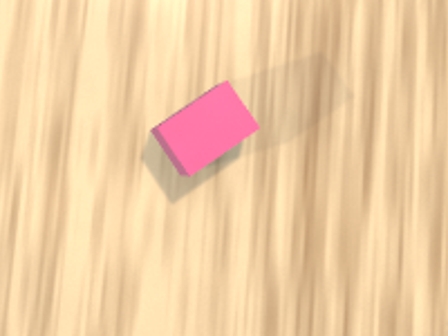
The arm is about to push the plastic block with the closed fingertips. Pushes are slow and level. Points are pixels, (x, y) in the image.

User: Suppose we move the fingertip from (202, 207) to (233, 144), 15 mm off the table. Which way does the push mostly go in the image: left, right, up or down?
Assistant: up

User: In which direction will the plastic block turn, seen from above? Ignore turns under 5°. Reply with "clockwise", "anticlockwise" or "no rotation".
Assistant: anticlockwise
